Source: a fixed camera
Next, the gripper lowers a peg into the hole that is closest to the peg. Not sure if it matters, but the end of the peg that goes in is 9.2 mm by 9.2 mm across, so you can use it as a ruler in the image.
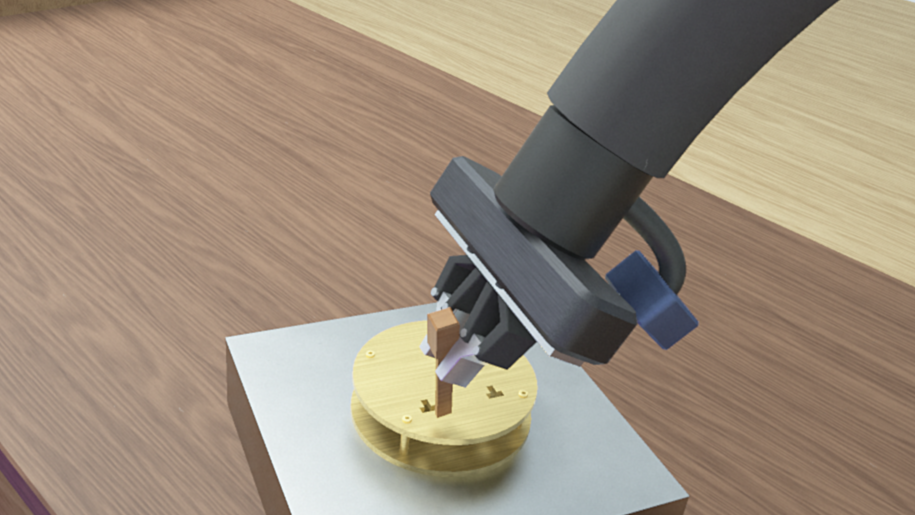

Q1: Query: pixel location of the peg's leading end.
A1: x=441, y=409
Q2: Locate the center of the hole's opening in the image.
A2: x=427, y=405
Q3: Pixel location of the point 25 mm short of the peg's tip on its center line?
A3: x=441, y=382
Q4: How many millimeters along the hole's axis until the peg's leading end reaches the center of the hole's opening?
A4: 8.6 mm
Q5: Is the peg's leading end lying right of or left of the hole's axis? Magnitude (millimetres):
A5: 8.3 mm right
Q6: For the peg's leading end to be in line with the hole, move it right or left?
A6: Left
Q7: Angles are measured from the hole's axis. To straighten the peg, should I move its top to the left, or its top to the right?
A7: Top to the right
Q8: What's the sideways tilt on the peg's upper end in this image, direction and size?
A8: Left, 4°
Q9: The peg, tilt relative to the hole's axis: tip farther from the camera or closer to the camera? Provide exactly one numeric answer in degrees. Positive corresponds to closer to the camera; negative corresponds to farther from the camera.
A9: -13
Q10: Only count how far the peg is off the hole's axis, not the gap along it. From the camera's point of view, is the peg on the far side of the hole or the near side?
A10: The near side
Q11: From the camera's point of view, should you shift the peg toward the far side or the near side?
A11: The far side
